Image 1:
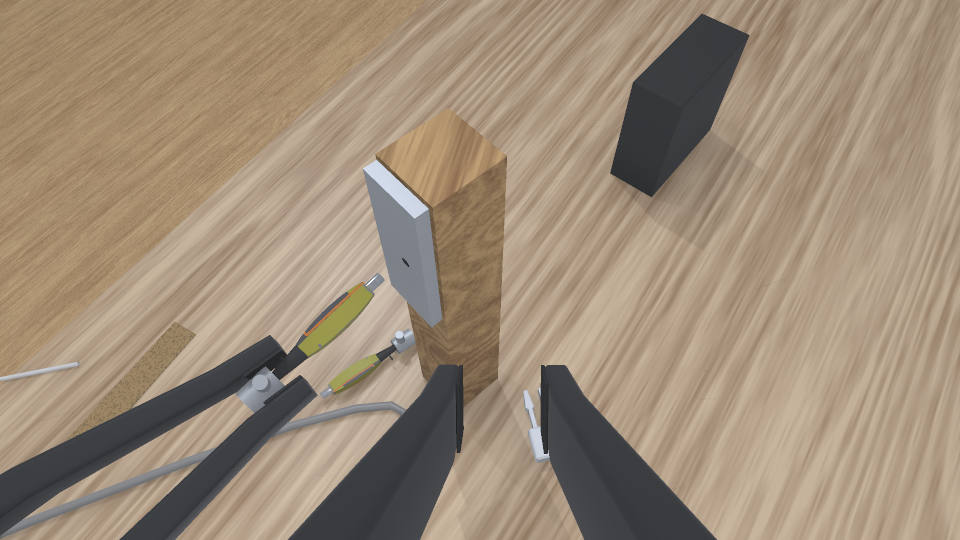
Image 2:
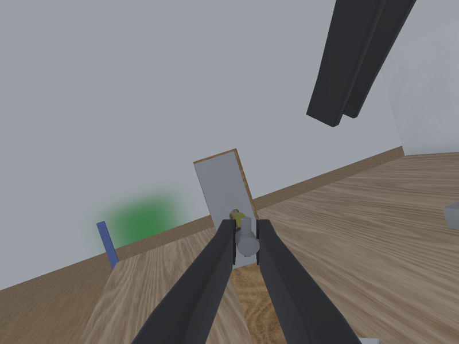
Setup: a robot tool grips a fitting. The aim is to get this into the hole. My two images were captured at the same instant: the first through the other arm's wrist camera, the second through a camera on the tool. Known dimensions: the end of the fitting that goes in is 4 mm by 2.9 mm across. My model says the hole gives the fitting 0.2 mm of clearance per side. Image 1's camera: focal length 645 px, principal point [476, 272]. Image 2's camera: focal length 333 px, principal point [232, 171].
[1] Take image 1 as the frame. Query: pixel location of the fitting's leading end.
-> [381, 276]
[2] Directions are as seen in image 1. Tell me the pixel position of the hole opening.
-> [405, 262]
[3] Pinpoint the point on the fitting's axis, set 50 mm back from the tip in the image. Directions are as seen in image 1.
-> [276, 375]
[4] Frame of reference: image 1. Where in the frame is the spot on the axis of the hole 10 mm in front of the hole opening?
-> [384, 277]
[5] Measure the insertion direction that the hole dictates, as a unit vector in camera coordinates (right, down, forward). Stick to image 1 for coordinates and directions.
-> [0.75, -0.57, 0.34]
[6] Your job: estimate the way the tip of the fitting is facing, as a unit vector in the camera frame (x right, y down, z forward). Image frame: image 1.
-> [0.67, -0.68, 0.31]
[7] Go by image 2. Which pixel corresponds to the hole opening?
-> [235, 211]
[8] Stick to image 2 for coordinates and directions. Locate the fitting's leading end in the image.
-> [234, 212]
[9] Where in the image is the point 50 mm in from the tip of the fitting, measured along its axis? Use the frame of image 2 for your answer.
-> [244, 237]
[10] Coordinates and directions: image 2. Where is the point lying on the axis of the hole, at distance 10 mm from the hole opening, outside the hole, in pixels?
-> [235, 214]
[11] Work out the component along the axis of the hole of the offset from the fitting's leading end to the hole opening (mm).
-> 11.1 mm
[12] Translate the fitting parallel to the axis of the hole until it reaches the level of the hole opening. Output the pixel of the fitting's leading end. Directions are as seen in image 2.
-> [234, 209]
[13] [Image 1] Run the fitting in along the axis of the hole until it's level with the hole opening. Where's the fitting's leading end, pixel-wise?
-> [404, 259]
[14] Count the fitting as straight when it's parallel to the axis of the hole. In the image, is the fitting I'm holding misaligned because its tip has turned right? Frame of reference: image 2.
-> No
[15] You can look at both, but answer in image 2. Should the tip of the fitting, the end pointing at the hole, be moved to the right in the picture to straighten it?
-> Yes
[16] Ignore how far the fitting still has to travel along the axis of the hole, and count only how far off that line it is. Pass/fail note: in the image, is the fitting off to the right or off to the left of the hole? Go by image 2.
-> Off to the left
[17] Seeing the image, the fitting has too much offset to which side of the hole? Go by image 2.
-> The left
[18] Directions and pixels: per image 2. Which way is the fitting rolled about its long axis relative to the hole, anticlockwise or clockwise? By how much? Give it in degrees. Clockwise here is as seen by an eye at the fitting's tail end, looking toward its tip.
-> Hard to tell from this view: probably between 32 degrees clockwise and 8 degrees anticlockwise. I'd look again from closer, or from another side.
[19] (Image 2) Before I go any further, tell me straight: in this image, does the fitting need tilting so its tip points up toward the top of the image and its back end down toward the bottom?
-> No
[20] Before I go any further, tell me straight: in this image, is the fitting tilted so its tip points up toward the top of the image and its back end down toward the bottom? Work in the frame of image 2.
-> Yes
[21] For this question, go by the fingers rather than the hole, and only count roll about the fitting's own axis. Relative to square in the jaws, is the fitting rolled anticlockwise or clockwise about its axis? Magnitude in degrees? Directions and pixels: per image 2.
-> Can't tell exactly from this view: probably between 10 degrees clockwise and 30 degrees anticlockwise. I'd look again from closer, or from another side.
